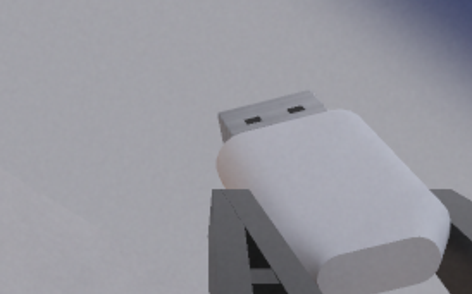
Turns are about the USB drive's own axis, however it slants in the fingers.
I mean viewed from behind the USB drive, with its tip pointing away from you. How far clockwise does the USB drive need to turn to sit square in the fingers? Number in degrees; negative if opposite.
15

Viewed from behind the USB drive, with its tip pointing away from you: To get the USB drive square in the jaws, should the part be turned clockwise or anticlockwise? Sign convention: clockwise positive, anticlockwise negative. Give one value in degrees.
15

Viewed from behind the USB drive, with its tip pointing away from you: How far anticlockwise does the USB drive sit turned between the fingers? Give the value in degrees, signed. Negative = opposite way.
15

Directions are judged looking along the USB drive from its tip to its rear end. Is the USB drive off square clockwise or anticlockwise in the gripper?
Clockwise
